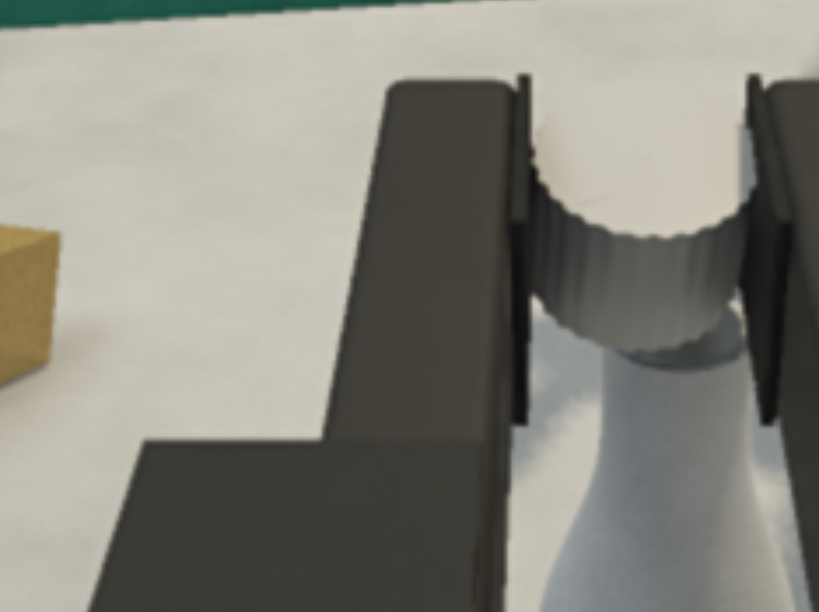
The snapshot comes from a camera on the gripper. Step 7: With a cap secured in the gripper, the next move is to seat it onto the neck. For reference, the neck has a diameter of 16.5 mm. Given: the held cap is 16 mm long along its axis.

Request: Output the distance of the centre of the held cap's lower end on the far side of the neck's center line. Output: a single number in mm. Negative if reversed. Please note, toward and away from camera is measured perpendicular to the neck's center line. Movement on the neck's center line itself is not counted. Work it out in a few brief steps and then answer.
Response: Lower end at (632, 269), neck at (679, 324)
Gap along the axis ≈ 10.1 mm
Pushed straight on, it lands at (630, 352)
Its miss has a component of 29.1 px to the near side
Scale that way ≈ 5.33 px/mm
Offset = 29.1 / 5.33 = 5.5 mm
Answer: -5.5
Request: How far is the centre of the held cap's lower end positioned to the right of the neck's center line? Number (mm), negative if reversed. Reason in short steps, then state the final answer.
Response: Lower end at (632, 269), neck at (679, 324)
Gap along the axis ≈ 10.1 mm
Pushed straight on, it lands at (630, 352)
Its miss has a component of 48.2 px left
Scale that way ≈ 9.51 px/mm
Offset = 48.2 / 9.51 = 5.1 mm
Answer: -5.1
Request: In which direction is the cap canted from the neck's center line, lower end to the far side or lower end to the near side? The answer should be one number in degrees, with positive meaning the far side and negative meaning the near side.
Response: 16
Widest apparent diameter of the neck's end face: 155 px
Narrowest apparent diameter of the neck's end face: 86 px
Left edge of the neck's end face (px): (602, 322)
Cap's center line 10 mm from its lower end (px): (640, 200)
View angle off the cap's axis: 42°
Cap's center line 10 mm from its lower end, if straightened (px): (634, 183)
